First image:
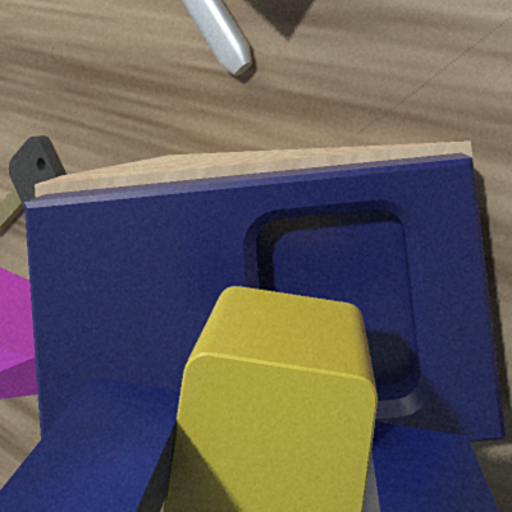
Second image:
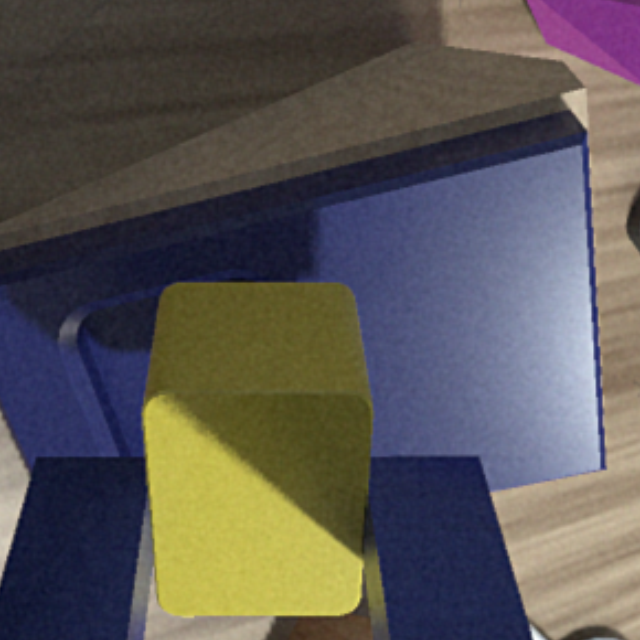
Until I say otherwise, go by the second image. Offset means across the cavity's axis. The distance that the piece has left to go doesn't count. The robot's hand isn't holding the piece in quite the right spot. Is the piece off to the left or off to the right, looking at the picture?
It's off to the right.
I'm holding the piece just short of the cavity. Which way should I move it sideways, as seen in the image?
Left.
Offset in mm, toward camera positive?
9.5 mm
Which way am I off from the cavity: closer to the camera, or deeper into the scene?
Closer to the camera.
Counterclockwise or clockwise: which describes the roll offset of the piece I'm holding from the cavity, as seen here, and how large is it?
Clockwise, 14°.
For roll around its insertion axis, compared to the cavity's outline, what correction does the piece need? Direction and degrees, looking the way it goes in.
Counterclockwise 14°
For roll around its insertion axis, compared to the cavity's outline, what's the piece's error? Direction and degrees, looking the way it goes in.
Clockwise 14°
